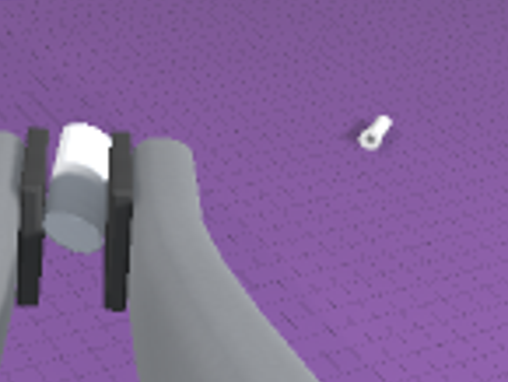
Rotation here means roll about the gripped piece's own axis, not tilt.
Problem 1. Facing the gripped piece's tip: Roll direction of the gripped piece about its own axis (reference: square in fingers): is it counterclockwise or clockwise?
counterclockwise

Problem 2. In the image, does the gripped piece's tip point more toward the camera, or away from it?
away
